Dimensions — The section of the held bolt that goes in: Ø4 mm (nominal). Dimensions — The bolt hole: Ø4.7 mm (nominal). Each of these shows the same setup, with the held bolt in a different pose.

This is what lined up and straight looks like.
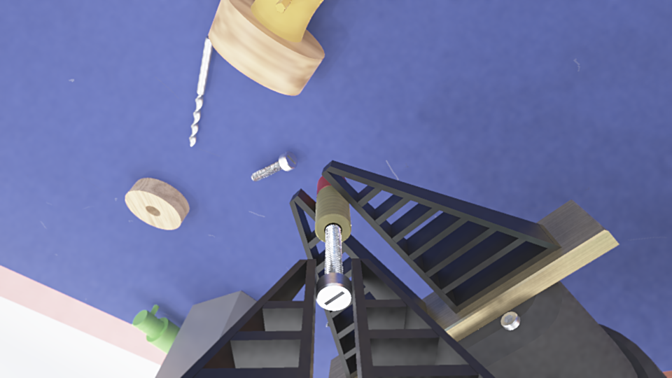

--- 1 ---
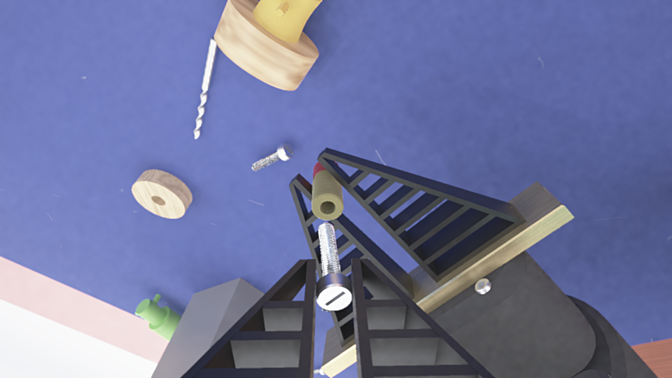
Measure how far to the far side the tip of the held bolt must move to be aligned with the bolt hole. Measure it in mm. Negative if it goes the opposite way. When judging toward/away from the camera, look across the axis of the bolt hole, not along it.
3.6
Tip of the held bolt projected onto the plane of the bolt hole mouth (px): [325, 197]
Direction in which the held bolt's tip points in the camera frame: [-0.10, -0.52, 0.85]

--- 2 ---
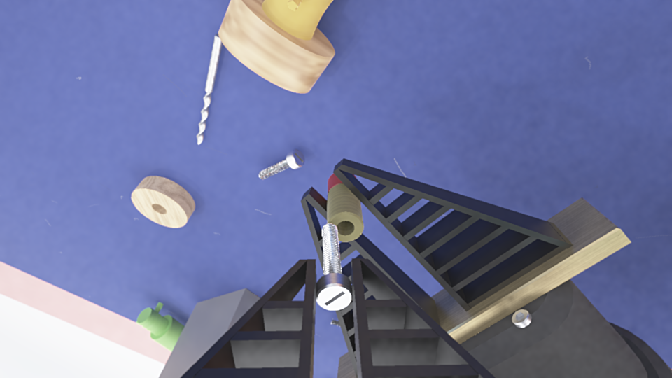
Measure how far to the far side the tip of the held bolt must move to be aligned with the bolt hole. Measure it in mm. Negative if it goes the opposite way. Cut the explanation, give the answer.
0.2
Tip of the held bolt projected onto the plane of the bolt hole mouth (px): [329, 228]
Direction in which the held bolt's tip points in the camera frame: [-0.06, -0.51, 0.86]

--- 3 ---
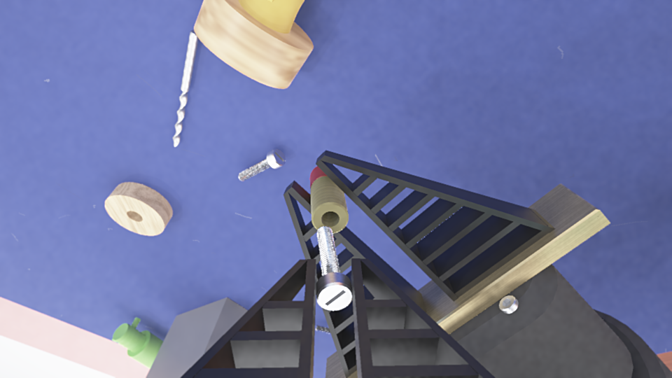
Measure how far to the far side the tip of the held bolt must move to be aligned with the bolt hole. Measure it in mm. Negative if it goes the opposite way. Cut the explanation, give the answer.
-3.6
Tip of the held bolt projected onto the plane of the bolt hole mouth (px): [324, 231]
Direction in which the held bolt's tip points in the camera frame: [-0.12, -0.47, 0.87]

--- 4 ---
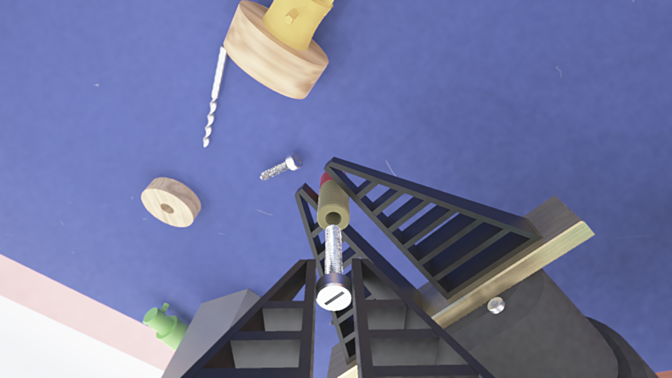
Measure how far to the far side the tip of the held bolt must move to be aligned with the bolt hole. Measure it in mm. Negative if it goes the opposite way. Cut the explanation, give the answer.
3.1
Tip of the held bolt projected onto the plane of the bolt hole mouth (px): [333, 209]
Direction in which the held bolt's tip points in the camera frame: [-0.02, -0.49, 0.87]

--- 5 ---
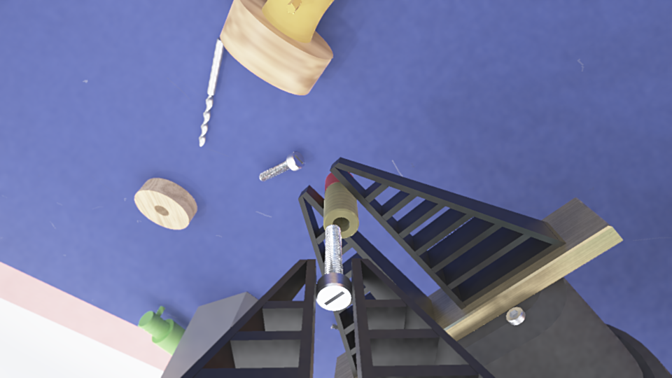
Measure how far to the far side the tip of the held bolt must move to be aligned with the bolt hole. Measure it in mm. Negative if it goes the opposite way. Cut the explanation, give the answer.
0.0
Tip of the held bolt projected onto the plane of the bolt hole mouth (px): [333, 224]
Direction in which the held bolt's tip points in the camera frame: [-0.02, -0.49, 0.87]

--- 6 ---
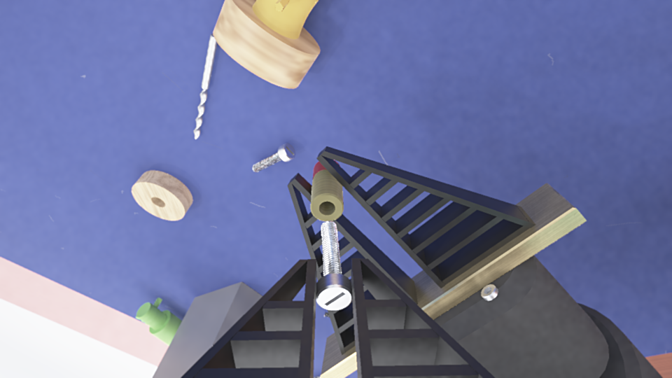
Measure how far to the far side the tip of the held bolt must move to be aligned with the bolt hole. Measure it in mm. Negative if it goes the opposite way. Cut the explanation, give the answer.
1.6
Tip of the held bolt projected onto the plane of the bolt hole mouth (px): [328, 203]
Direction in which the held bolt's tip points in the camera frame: [-0.07, -0.55, 0.83]

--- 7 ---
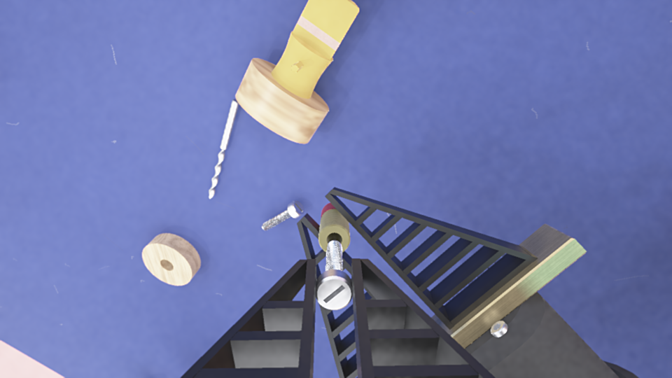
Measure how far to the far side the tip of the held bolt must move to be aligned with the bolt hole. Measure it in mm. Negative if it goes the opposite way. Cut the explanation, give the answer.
3.5
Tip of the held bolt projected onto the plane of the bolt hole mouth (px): [334, 228]
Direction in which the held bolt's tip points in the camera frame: [0.00, -0.26, 0.97]
